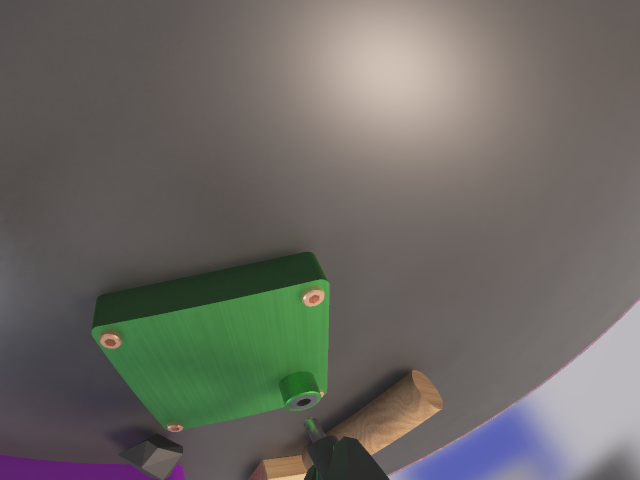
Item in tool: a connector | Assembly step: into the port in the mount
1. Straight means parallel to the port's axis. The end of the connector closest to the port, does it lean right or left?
It leans left.
